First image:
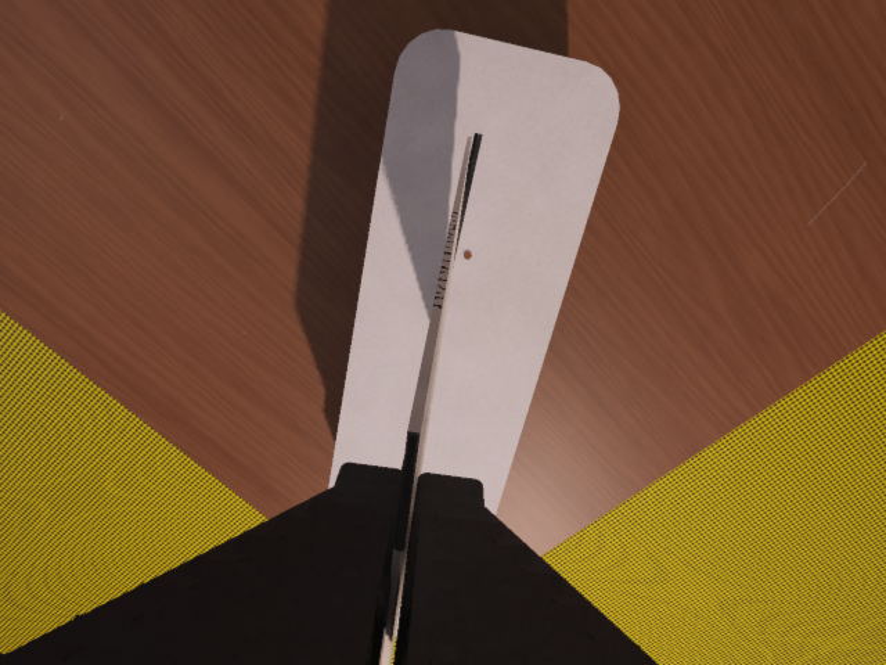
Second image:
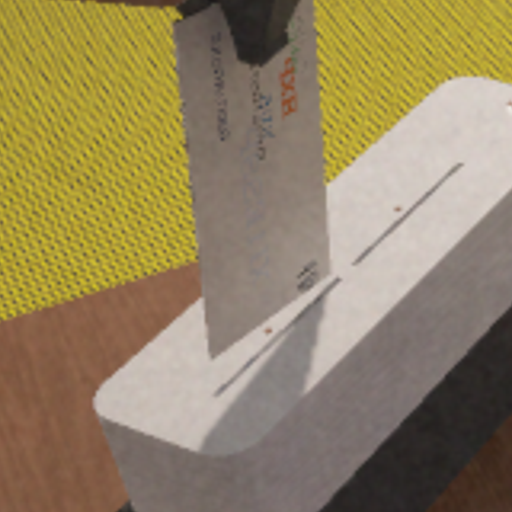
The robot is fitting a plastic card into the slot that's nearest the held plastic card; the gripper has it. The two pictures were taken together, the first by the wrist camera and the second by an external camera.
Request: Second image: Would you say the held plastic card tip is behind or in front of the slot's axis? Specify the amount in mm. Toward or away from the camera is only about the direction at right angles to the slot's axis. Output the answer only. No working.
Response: In front, 0.3 mm

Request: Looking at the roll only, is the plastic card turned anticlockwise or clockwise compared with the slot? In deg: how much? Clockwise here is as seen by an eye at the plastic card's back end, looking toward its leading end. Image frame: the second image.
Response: Anticlockwise, 4 degrees

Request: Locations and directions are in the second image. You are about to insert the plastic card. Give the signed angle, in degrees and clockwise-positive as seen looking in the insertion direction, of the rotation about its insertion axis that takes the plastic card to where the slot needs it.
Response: +4°

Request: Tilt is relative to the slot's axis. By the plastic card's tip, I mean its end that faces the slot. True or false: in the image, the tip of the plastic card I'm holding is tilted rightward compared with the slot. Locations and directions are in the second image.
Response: False

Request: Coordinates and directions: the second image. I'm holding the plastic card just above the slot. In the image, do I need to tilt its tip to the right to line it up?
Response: Yes

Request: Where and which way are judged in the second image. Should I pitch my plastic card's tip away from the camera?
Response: Yes.

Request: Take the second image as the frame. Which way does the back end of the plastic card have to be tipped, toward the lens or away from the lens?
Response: Toward the lens
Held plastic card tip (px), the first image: (452, 257)
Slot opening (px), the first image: (452, 252)
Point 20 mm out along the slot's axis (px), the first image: (451, 274)
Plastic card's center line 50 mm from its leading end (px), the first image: (428, 396)
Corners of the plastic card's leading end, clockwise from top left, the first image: (466, 142), (471, 143), (440, 347), (437, 347)
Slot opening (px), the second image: (279, 335)
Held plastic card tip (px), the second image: (273, 315)
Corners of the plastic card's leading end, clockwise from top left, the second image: (212, 357), (325, 275), (328, 276), (215, 358)
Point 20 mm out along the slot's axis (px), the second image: (263, 274)
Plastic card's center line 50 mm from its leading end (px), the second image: (257, 134)
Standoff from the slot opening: 6.9 mm
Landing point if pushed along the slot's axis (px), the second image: (278, 336)
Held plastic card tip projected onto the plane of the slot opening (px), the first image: (452, 250)

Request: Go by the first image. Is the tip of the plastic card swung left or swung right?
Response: It's swung right.
